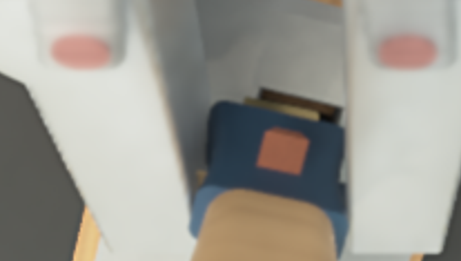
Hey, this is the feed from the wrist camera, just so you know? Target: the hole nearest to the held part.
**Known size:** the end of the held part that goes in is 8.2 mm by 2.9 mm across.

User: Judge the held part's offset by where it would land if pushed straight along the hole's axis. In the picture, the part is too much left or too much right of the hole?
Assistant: Too much left
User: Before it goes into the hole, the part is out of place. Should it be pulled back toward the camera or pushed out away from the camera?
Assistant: Pushed out
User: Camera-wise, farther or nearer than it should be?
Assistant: Nearer
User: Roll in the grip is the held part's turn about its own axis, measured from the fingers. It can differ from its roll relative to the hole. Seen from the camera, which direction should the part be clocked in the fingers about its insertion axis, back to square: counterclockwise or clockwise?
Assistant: counterclockwise
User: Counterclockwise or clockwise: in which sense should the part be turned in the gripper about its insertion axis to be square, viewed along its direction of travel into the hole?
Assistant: Counterclockwise
